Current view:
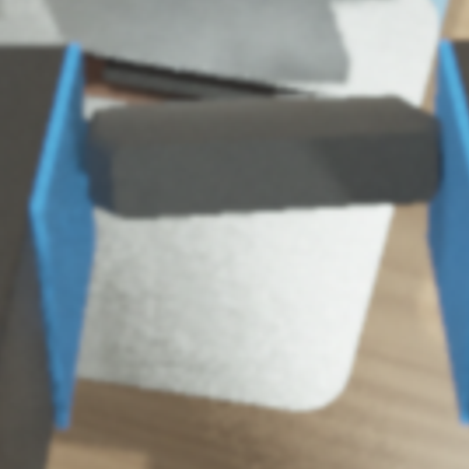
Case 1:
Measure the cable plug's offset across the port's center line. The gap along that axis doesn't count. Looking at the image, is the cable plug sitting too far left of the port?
No
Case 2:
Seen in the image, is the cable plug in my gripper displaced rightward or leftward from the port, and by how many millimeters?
Rightward, 3.4 mm
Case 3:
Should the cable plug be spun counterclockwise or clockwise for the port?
Clockwise
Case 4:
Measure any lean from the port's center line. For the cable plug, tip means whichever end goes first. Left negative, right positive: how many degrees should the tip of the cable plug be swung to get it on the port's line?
4.6°
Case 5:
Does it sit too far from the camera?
Yes.
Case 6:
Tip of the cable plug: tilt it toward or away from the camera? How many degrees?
Toward, 15.7°
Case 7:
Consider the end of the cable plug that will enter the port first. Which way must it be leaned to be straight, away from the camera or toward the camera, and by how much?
Toward the camera, 15.7°
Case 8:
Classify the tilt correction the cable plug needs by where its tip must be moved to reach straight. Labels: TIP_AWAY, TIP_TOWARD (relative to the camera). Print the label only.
TIP_TOWARD
